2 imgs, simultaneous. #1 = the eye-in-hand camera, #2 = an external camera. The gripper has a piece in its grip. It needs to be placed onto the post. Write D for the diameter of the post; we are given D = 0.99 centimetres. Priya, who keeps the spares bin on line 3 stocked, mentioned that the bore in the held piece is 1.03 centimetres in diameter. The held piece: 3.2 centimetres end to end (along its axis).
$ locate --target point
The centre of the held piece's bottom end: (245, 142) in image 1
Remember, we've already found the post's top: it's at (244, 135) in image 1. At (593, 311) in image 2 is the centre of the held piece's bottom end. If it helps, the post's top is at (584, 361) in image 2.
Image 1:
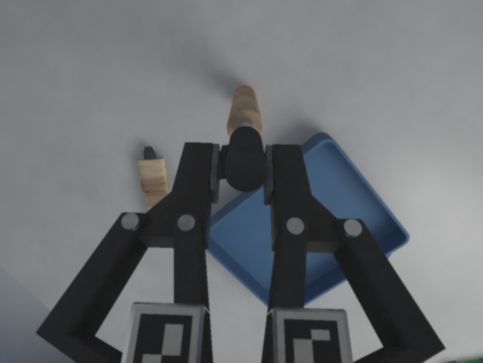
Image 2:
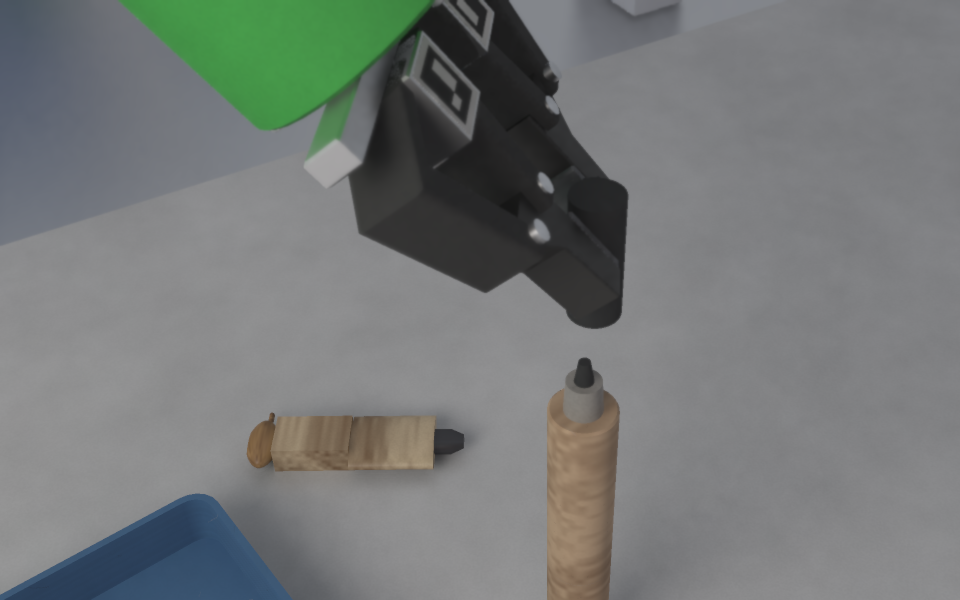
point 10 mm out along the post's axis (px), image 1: (244, 142)
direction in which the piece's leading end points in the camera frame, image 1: [0.03, -0.38, 0.93]
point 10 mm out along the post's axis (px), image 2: (585, 329)
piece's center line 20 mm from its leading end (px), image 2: (596, 240)
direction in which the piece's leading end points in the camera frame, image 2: [0.04, 0.76, 0.65]
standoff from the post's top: 15.8 mm
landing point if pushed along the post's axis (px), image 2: (592, 362)
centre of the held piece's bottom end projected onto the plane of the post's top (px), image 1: (245, 131)
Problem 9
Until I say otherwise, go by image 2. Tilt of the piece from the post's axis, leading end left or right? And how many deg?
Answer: 0 degrees
